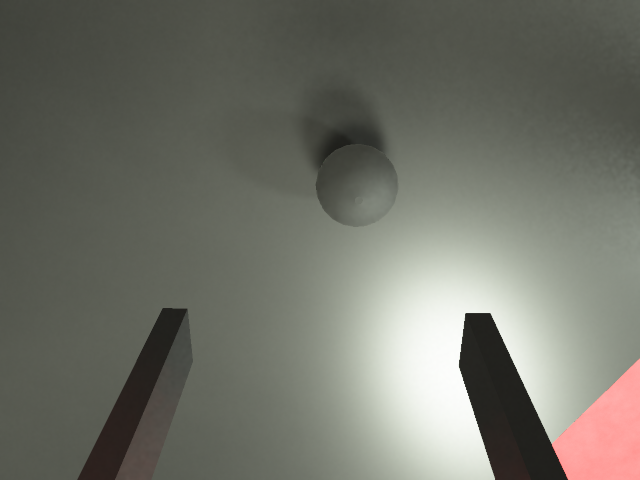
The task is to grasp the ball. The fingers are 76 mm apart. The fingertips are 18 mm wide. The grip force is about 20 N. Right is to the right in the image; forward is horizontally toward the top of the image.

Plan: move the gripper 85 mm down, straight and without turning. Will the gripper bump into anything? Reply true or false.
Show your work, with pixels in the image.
Path of the gripper's tip: (325, 334) to (327, 218)
Height above the table: 152 mm to 67 mm
Nothing is in the way.
Answer: false
